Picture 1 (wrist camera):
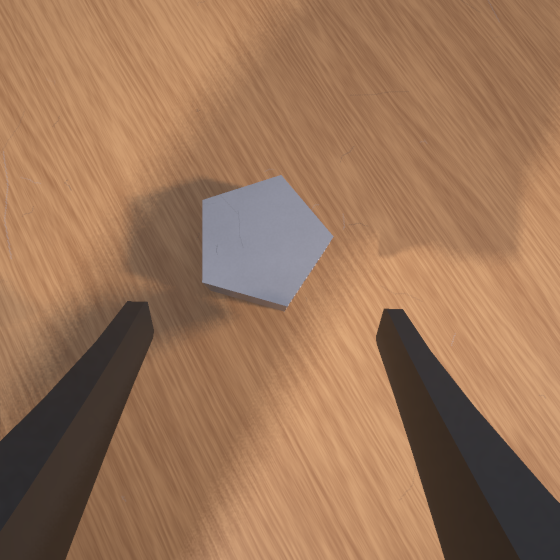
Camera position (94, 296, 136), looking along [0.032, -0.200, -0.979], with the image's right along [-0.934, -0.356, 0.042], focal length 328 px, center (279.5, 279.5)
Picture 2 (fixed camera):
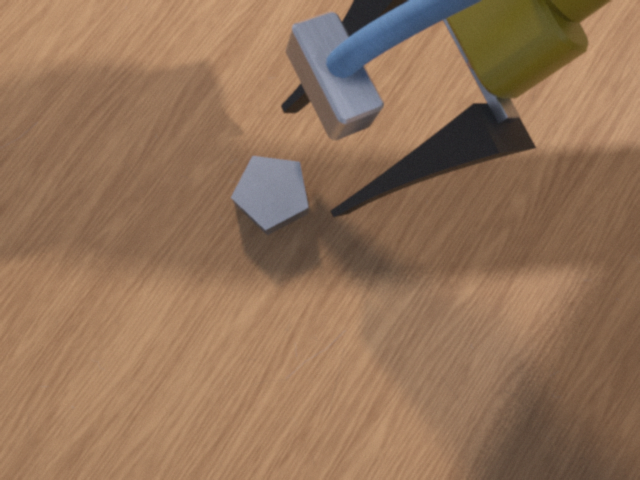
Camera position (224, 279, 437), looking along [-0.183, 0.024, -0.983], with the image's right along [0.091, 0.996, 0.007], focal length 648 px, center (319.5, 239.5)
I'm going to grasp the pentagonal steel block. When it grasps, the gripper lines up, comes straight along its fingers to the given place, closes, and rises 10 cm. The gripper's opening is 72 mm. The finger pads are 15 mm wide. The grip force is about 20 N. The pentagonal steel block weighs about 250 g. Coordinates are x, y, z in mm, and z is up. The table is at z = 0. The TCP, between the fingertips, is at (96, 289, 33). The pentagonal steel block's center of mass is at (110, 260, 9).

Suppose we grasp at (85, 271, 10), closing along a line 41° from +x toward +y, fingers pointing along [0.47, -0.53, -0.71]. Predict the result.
It slips out as the fingers close.
